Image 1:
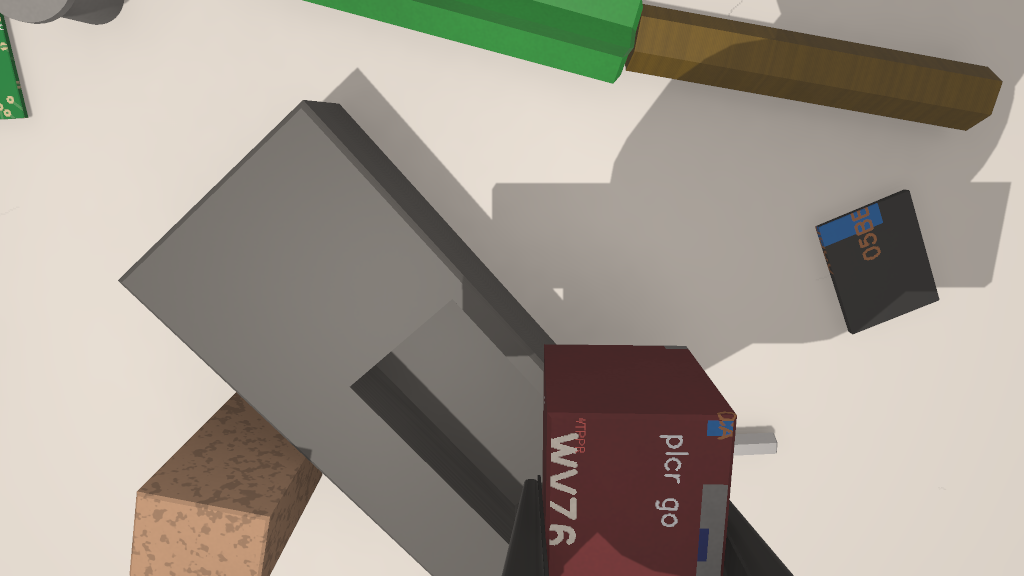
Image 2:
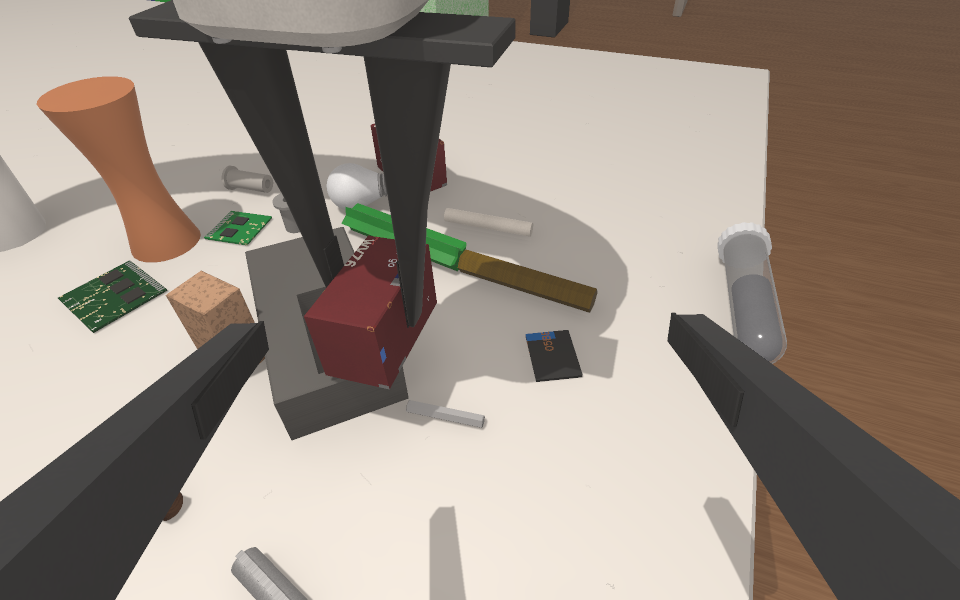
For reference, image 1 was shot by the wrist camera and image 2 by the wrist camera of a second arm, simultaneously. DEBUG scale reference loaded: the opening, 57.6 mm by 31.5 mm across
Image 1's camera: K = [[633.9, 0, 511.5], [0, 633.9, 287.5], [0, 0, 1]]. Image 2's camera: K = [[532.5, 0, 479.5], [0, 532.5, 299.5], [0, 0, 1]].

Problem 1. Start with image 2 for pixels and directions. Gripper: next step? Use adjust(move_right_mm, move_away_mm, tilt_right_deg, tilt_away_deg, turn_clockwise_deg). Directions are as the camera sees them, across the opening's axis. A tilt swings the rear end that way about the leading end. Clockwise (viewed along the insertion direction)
adjust(-19.4, 21.7, 1, -3, -41)
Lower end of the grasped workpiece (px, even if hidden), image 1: [609, 462]
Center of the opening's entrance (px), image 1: [485, 432]
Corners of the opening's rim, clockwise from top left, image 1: [349, 386], [452, 299], [616, 475], [515, 551]
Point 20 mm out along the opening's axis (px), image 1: [482, 479]
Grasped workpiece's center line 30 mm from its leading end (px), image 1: [628, 543]
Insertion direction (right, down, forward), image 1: [-0.01, -0.25, 0.97]
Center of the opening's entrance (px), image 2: [338, 321]
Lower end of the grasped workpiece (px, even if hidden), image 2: [385, 337]
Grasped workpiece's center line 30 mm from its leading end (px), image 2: [373, 289]
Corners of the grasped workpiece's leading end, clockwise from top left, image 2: [382, 295], [435, 304], [389, 388], [328, 375]
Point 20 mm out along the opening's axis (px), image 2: [329, 292]
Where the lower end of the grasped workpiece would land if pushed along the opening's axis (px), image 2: [386, 342]
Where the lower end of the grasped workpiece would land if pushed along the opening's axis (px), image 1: [607, 454]

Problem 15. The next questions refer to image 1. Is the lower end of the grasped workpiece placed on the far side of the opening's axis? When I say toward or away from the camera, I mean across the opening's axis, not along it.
Yes

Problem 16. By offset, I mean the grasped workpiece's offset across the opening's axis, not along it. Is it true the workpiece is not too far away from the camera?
No

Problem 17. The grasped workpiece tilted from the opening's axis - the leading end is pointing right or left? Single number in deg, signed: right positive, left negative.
+2

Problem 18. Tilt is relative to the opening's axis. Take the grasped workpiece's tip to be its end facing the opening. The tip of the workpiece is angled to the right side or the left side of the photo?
It is angled to the right side.
